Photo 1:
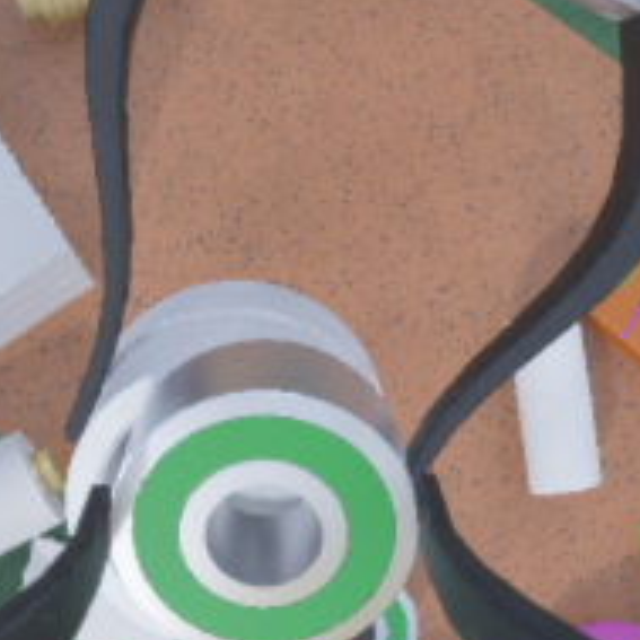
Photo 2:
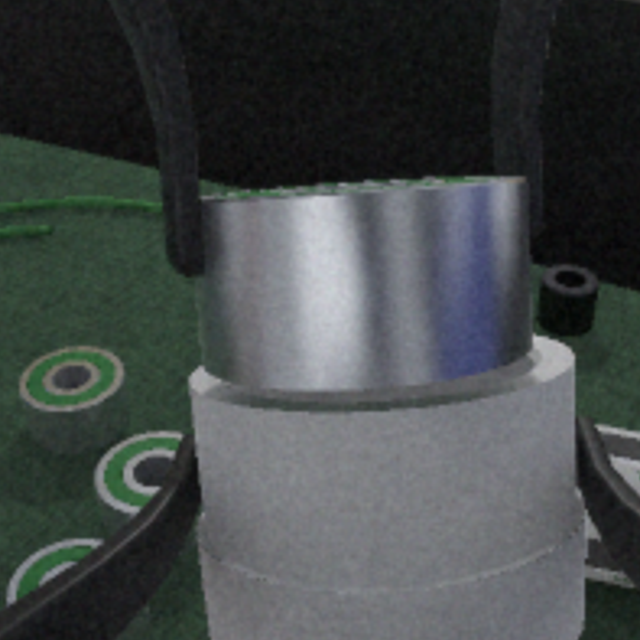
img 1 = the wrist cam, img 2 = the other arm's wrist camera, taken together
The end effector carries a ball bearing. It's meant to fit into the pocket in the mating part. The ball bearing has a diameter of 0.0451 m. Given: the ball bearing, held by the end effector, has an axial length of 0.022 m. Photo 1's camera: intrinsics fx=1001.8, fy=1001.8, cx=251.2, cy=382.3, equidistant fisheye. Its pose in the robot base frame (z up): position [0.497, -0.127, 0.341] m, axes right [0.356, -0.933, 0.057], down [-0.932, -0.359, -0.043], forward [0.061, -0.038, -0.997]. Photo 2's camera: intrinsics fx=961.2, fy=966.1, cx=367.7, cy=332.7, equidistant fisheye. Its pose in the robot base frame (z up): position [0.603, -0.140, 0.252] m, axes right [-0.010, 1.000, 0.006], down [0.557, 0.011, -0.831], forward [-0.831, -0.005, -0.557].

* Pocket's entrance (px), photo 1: [230, 515]
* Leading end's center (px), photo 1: [265, 469]
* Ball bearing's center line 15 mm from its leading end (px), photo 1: [264, 513]
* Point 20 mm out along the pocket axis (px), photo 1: [225, 577]
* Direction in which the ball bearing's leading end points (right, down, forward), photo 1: [0.02, -0.36, 0.93]
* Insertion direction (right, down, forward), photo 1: [0.02, -0.36, 0.93]
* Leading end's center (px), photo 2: [367, 350]
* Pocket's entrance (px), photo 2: [381, 361]
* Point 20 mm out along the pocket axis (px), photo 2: [373, 227]
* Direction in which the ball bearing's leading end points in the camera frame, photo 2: [0.06, 0.98, 0.18]
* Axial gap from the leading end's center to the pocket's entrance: 4.3 mm
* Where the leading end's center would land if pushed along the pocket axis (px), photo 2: [369, 380]
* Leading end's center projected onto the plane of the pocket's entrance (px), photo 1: [265, 458]
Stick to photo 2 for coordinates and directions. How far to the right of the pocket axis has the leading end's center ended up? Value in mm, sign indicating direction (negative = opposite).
-1.8
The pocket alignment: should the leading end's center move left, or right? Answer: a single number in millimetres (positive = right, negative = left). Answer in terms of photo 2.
1.8
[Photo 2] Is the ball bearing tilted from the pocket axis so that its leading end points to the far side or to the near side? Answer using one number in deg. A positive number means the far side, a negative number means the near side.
0
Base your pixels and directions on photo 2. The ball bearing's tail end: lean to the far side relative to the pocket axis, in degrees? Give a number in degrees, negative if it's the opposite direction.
0
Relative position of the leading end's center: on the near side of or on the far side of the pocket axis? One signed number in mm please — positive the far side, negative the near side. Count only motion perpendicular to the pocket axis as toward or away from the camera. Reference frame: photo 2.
-12.3
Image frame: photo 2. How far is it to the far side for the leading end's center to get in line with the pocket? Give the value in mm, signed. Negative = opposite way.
12.3
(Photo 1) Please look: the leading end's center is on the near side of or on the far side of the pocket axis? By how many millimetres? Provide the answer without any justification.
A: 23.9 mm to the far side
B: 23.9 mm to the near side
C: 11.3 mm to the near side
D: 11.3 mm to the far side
C
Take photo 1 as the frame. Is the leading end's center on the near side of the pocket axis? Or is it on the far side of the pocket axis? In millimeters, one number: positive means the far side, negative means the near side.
-11.3
